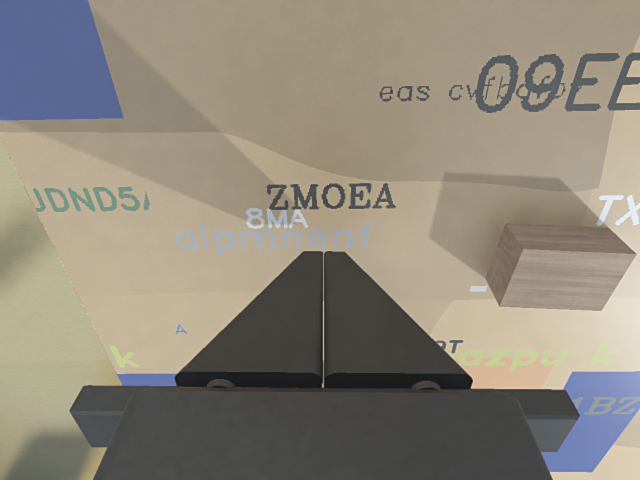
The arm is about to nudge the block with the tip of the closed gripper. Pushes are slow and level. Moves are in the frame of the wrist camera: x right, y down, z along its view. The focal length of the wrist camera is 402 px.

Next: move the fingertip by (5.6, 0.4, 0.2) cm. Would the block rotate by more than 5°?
No

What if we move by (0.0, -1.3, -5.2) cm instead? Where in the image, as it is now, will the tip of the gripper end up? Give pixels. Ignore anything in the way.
(327, 193)
